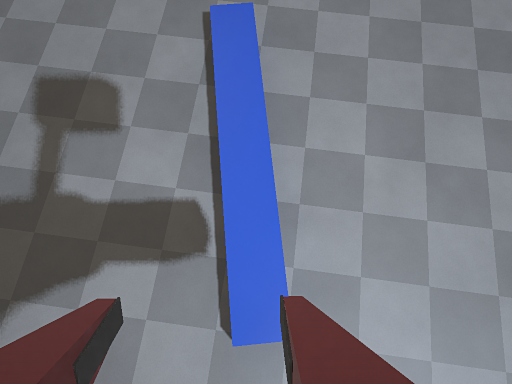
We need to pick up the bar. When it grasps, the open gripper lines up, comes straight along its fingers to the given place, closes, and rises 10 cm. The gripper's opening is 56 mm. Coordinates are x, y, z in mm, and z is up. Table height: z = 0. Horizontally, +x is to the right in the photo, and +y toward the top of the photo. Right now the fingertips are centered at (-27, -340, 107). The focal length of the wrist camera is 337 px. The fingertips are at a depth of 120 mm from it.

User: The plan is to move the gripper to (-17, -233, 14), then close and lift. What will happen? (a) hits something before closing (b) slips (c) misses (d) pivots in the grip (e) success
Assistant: e

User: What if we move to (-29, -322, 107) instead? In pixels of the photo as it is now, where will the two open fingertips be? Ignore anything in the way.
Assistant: (123, 256) and (273, 254)

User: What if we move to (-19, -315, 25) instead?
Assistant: (191, 264) and (283, 263)
